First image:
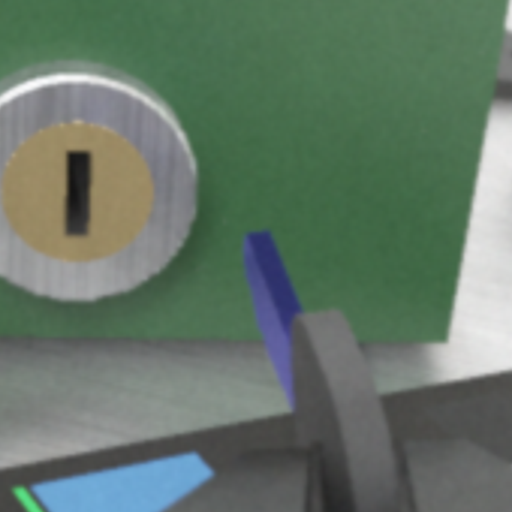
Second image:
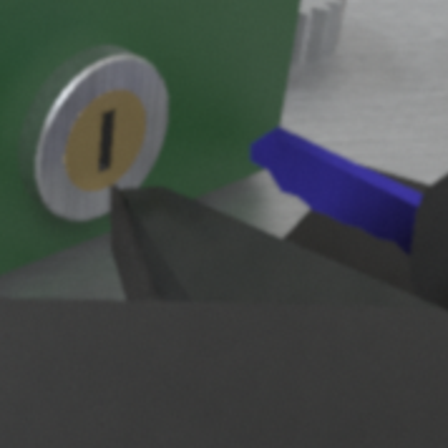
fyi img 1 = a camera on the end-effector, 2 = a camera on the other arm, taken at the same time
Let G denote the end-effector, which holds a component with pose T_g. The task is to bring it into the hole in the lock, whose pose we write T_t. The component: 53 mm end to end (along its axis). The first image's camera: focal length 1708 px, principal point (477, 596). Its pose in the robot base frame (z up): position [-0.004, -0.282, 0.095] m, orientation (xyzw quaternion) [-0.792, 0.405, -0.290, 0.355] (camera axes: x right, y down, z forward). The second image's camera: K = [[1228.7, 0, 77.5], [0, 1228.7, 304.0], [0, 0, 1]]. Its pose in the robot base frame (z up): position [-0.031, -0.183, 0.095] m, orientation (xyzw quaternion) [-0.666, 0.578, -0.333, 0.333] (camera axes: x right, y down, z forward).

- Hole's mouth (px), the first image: (78, 194)
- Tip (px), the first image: (255, 260)
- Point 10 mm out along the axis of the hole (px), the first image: (88, 238)
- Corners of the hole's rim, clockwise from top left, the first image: (66, 150), (92, 151), (88, 236), (64, 235)
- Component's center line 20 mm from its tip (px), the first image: (295, 363)
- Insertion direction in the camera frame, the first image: [-0.28, -0.60, 0.75]
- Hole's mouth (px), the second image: (106, 141)
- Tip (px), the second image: (256, 149)
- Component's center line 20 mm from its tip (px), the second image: (372, 208)
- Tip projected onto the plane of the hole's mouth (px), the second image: (186, 113)
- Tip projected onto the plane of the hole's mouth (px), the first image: (231, 199)

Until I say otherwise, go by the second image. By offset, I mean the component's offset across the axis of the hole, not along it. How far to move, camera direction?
12.9 mm toward the camera.

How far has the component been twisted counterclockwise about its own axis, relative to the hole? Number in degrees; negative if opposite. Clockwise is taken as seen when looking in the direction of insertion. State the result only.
10
